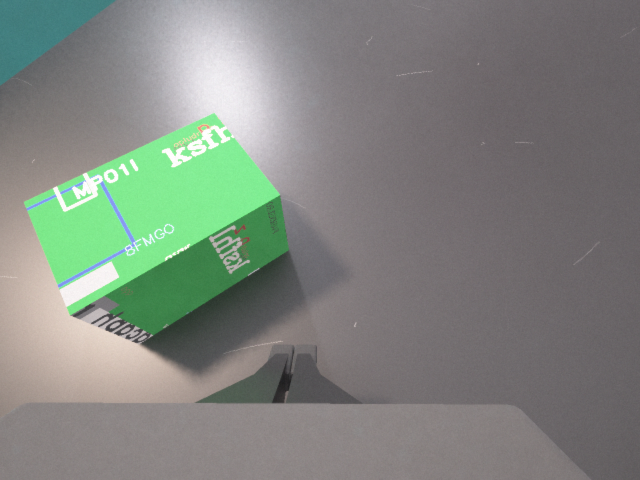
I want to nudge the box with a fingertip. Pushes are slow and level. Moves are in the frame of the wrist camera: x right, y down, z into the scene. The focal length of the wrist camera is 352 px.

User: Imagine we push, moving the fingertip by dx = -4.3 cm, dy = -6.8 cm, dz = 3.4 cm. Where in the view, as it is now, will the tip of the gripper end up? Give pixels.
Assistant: (220, 207)

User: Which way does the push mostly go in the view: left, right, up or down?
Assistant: up

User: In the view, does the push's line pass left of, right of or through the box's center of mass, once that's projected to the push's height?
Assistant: Right of it

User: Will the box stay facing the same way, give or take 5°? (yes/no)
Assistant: no

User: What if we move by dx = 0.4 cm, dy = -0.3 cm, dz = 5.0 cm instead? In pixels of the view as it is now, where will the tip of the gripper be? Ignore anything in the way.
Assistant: (306, 320)
